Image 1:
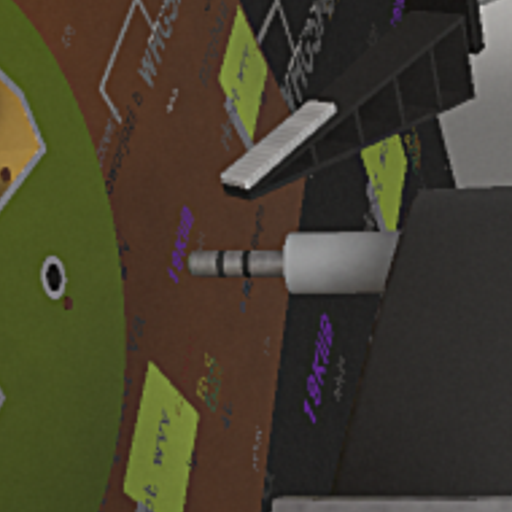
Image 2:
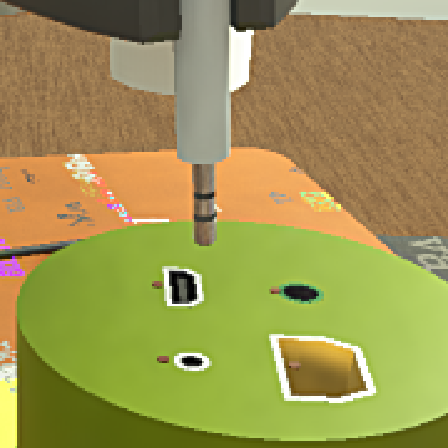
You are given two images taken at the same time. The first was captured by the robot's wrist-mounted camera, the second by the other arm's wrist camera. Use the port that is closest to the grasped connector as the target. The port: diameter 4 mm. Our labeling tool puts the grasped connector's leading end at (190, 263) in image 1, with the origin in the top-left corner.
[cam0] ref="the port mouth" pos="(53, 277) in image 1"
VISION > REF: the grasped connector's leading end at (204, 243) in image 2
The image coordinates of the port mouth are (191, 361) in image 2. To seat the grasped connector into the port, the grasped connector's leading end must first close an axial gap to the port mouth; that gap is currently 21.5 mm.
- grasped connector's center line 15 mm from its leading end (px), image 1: (299, 263)
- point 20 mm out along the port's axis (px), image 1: (177, 270)
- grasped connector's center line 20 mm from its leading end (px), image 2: (202, 113)
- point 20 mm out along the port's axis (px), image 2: (203, 248)
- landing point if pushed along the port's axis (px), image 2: (192, 365)
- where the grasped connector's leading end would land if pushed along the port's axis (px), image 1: (57, 271)

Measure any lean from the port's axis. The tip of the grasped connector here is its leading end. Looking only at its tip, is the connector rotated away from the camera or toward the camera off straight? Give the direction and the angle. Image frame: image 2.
Away from the camera, 3°

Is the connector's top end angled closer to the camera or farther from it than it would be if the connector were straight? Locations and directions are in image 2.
It's angled closer to the camera.

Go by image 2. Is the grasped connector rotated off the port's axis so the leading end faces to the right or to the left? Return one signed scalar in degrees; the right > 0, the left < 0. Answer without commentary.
6

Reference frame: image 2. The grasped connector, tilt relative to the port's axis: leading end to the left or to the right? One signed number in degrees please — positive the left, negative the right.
-6

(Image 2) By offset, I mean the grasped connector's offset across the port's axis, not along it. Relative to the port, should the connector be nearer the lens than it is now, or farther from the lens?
Farther

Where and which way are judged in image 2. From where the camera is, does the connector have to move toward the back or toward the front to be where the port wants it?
back

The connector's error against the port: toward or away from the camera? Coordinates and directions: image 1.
Away

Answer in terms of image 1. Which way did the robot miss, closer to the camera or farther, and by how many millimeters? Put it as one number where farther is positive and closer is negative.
+1.1 mm
